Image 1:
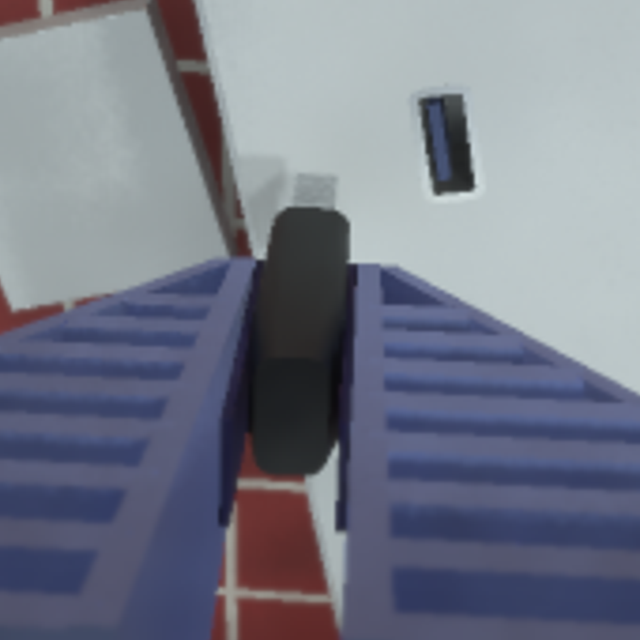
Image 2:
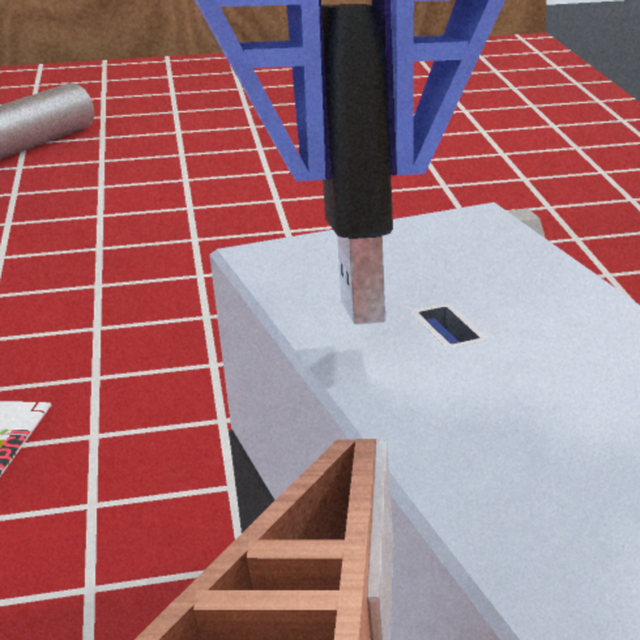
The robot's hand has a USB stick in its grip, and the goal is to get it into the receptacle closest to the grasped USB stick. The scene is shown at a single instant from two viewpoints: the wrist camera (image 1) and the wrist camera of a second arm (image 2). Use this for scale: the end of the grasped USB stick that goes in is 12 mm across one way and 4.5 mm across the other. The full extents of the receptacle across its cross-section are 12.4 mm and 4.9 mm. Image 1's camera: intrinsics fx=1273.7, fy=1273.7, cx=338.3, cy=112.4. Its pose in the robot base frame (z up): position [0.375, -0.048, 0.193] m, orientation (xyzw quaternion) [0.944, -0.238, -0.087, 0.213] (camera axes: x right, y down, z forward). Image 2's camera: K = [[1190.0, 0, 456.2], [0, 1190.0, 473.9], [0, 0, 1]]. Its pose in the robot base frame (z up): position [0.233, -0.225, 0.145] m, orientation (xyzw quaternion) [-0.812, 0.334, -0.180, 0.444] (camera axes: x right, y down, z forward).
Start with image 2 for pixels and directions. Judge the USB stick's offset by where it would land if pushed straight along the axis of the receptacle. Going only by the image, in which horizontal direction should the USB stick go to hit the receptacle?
Rightward
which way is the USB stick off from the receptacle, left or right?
left
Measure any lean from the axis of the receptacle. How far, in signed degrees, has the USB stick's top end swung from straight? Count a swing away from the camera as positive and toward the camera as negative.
+9.4°
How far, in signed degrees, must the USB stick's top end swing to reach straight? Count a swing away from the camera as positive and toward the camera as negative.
-9.4°
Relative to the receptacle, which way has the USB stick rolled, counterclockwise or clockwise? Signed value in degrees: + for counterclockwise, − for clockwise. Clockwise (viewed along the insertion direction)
-11.2
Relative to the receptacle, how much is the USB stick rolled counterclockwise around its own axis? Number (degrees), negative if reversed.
-11.2
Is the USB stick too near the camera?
Yes
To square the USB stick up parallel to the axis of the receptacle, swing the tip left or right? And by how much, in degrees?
left, 0.3°
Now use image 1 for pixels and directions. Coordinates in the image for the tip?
[315, 225]
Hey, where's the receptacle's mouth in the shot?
[447, 145]
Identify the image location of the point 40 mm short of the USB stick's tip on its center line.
[291, 416]
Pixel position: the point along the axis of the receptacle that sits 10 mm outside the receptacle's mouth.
[448, 189]
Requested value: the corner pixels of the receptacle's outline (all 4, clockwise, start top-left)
[417, 97], [462, 92], [476, 190], [432, 195]
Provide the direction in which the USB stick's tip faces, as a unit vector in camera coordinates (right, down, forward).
[0.03, -0.29, 0.96]
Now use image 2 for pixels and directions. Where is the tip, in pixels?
[363, 312]
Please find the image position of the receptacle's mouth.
[448, 325]
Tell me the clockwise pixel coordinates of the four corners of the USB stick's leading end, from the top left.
[340, 303], [371, 300], [386, 322], [353, 325]
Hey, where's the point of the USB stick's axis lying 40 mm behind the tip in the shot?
[347, 7]
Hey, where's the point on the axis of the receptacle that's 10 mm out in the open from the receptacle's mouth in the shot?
[447, 263]
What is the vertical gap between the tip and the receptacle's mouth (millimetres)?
6.9 mm
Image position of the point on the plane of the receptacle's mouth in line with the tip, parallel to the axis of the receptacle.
[365, 356]
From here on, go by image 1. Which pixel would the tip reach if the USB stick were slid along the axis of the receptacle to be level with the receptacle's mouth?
[320, 193]
